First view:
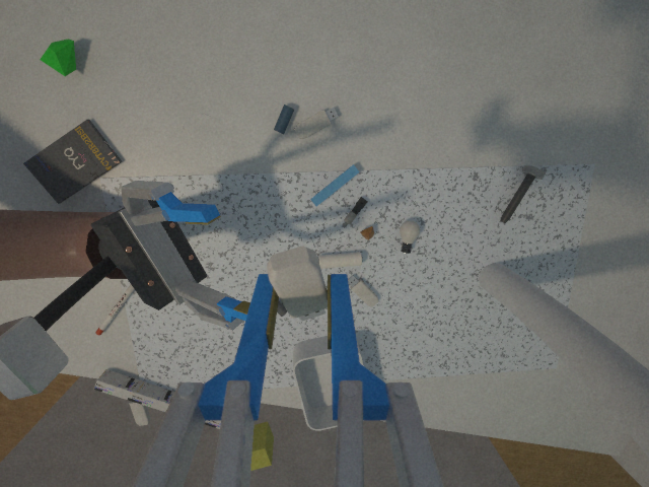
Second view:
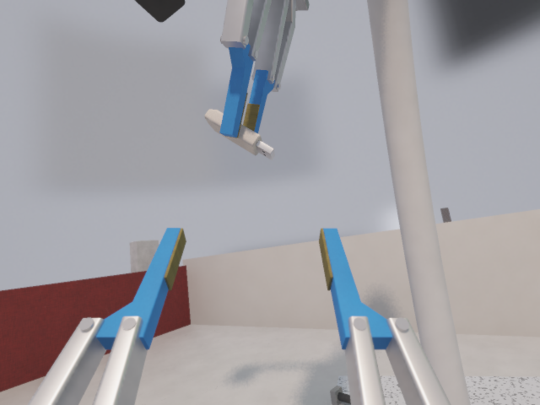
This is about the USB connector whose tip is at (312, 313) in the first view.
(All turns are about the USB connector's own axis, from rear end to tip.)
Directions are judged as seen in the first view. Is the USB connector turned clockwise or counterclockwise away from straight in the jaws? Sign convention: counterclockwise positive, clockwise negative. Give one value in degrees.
16

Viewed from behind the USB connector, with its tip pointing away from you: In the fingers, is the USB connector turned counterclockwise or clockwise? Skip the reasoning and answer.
Counterclockwise
